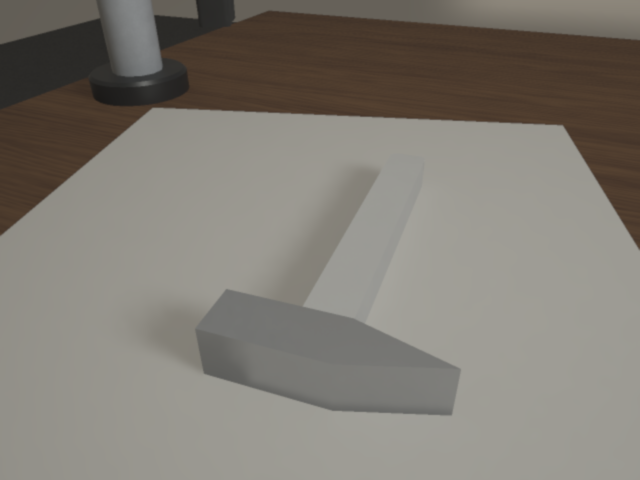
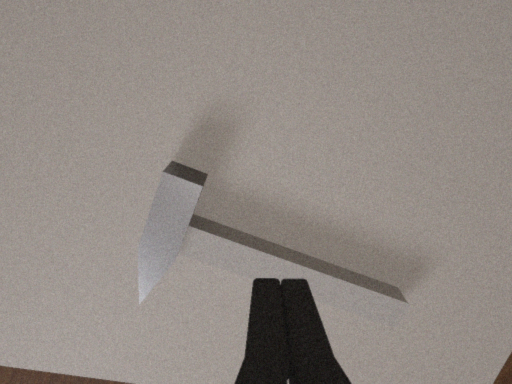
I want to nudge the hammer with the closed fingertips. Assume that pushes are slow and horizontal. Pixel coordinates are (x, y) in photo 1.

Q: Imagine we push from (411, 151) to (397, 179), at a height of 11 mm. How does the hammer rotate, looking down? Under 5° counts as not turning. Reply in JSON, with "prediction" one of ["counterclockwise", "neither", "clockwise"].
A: {"prediction": "neither"}
